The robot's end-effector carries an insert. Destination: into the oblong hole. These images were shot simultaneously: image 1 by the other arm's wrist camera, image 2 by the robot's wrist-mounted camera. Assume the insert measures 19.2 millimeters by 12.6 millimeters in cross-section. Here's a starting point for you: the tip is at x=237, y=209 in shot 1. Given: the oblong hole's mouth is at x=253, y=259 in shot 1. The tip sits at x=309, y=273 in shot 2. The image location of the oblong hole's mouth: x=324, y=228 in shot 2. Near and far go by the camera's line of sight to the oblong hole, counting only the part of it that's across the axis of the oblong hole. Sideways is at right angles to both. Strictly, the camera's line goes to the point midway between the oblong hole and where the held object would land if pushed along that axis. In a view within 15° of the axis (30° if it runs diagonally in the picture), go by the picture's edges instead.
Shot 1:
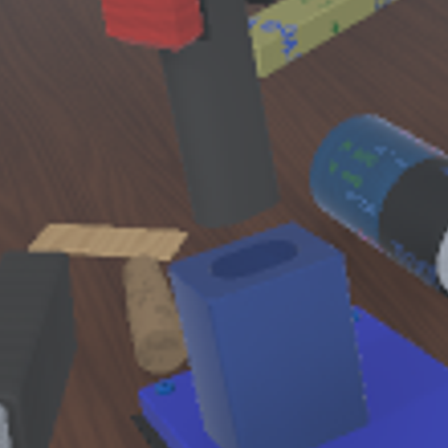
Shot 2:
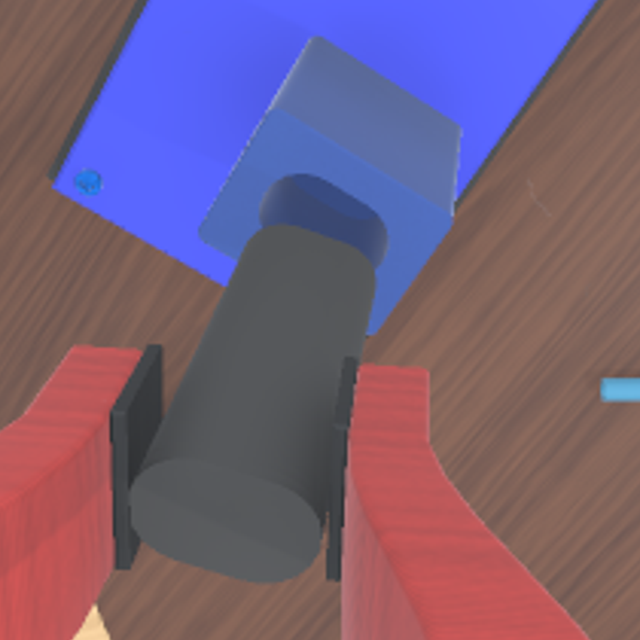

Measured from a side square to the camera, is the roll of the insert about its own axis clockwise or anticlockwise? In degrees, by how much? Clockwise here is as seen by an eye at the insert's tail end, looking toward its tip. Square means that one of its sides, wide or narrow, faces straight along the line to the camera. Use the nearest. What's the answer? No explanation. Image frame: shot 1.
33° anticlockwise
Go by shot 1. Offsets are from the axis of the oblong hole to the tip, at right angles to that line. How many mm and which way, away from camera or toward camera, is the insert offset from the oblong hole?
1.9 mm away from the camera.
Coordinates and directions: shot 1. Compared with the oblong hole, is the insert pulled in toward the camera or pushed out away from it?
Pushed out
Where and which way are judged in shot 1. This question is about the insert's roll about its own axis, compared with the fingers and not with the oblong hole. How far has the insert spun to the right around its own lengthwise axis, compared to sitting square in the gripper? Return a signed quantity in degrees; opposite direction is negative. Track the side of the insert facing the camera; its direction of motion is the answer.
-15
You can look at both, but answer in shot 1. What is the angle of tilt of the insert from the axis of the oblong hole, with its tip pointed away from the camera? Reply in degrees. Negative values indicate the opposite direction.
0
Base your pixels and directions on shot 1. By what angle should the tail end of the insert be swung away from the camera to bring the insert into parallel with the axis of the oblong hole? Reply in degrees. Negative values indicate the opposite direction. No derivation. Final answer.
0
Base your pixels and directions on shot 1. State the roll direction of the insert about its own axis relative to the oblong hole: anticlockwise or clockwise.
anticlockwise
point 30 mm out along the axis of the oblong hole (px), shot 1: x=227, y=122
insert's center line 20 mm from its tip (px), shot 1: x=219, y=117
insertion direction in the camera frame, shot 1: [0.16, 0.90, 0.41]
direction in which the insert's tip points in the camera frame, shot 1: [0.16, 0.90, 0.41]
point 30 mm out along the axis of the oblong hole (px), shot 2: x=292, y=323
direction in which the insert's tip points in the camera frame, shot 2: [0.03, -0.47, 0.88]
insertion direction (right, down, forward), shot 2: [0.03, -0.47, 0.88]
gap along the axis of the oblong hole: 10.9 mm
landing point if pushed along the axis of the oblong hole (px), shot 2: x=319, y=242
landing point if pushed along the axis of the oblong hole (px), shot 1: x=246, y=256
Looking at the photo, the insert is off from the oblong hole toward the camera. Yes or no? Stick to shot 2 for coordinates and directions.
No
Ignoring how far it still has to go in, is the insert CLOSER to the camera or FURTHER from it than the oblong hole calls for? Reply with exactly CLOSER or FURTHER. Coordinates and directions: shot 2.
FURTHER
